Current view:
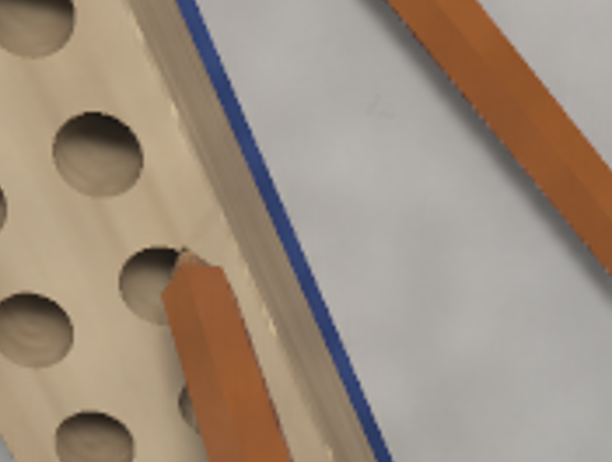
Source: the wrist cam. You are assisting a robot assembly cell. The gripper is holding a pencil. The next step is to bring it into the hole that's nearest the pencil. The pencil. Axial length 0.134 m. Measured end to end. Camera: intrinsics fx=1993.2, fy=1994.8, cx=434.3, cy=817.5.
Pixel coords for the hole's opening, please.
(161,286)
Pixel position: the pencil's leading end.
(184,250)
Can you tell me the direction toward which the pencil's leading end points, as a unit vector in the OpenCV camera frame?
[-0.23, -0.65, 0.72]
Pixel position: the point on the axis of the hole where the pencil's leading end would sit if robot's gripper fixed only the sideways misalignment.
(161,287)
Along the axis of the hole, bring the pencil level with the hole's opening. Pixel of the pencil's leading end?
(184,249)
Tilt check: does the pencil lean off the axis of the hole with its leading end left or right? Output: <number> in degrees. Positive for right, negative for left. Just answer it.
-12
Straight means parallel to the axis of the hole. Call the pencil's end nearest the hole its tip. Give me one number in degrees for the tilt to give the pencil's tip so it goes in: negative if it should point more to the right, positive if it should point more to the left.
-12°
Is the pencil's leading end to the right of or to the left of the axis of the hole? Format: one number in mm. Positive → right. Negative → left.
2.1
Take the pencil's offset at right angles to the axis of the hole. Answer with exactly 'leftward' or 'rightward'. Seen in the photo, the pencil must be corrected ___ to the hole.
leftward
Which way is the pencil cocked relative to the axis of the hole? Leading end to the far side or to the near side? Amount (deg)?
Far side, 3°
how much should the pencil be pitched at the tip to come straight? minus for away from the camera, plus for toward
+3°
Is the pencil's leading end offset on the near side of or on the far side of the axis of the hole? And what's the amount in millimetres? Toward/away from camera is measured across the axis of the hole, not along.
Near side, 5.8 mm
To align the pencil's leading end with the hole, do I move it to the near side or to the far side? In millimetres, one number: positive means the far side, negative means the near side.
5.8
